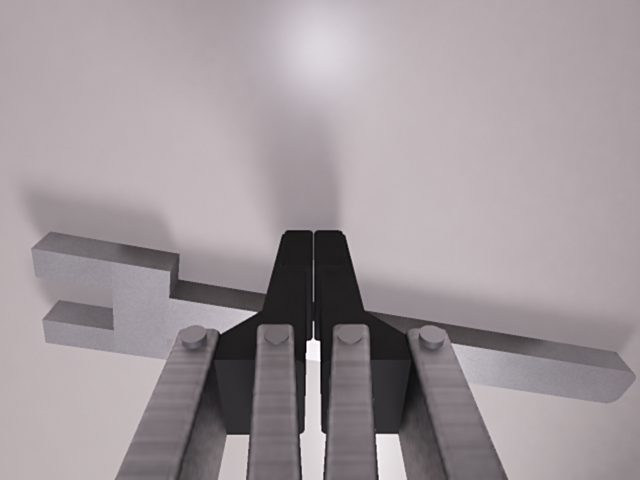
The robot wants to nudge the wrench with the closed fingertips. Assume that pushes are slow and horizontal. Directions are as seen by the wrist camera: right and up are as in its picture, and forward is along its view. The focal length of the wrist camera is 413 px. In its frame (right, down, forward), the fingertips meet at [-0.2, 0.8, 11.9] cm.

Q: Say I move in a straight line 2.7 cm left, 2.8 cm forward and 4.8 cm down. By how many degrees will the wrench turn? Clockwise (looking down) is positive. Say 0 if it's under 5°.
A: -24

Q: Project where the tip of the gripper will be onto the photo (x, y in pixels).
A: [238, 396]

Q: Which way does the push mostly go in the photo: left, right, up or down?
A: down
